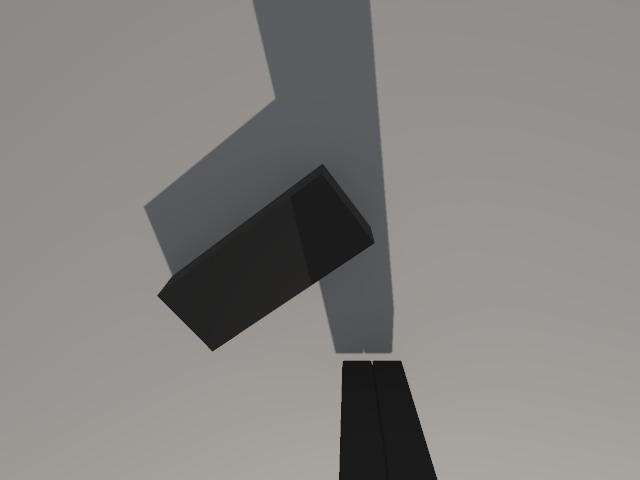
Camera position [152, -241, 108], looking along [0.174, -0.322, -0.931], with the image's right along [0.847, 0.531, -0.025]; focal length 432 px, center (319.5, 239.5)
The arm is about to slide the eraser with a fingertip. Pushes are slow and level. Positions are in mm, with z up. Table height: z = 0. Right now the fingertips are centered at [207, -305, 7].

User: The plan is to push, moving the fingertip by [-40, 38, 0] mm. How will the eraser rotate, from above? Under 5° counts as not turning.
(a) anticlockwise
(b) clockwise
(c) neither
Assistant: a
